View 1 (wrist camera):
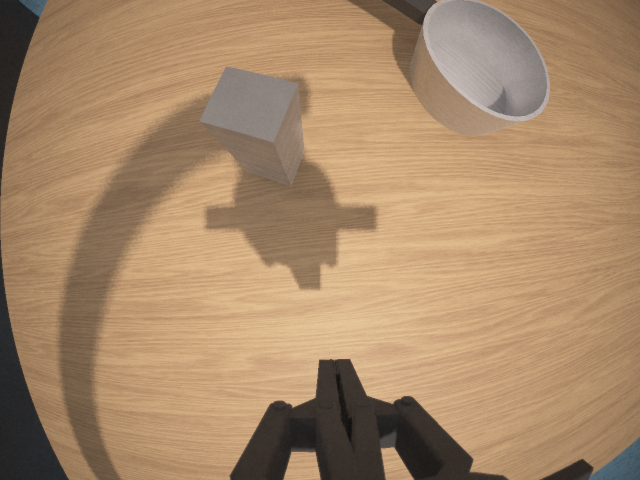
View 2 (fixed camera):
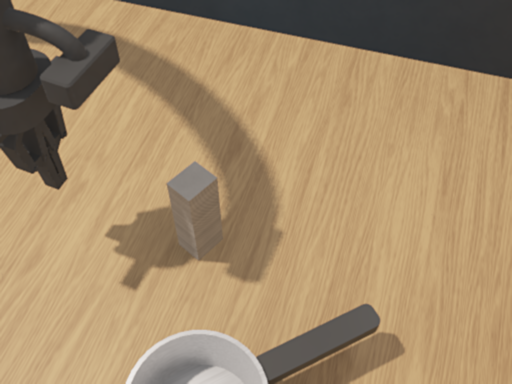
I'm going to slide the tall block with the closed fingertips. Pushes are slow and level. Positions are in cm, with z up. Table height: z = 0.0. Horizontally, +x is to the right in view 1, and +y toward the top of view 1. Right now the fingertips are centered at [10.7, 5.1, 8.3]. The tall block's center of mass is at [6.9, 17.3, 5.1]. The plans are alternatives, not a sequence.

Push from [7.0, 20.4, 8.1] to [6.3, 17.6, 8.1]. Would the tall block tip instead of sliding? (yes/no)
yes

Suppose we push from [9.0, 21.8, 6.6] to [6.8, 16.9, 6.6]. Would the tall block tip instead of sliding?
Yes.
